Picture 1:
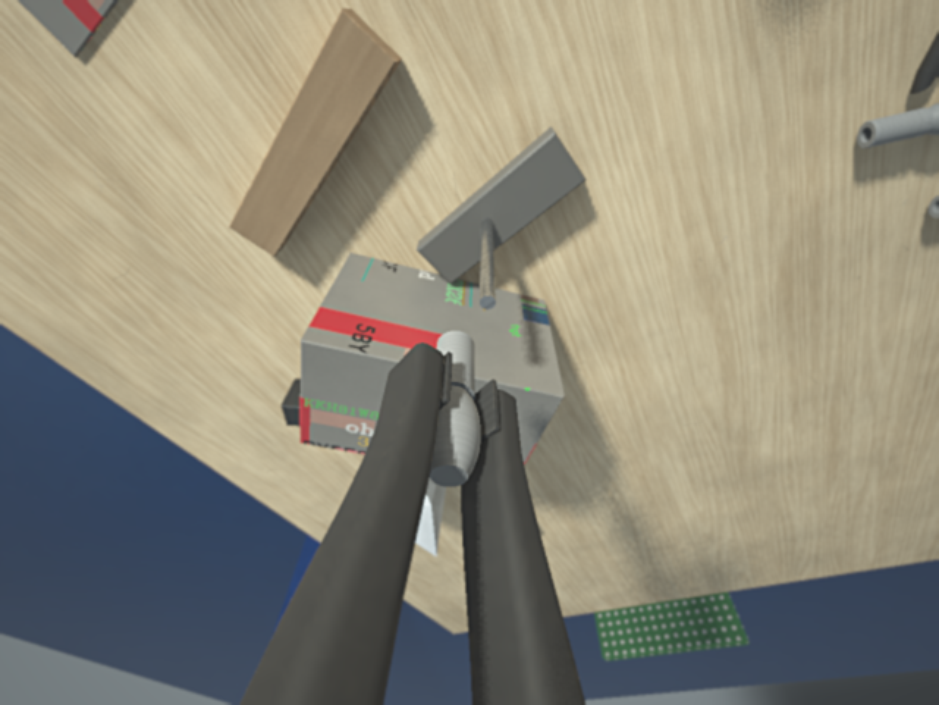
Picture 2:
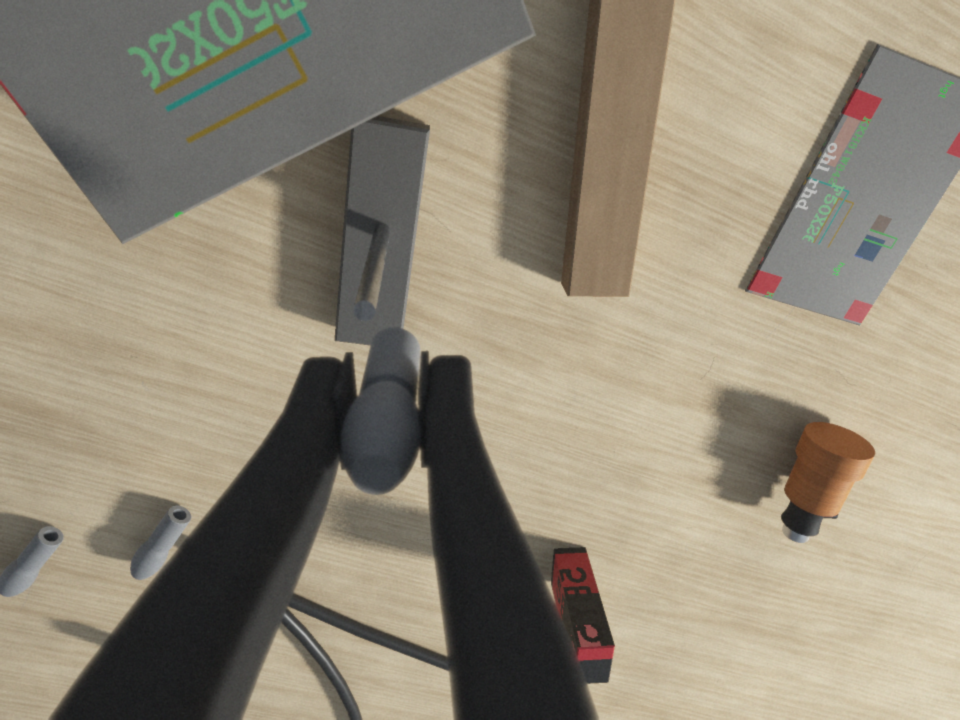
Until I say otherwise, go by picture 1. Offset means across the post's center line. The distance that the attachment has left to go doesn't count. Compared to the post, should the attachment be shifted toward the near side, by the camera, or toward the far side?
Toward the far side, 3.1 mm.
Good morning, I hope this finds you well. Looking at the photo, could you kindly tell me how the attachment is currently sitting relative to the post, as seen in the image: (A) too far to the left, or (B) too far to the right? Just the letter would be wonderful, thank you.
A
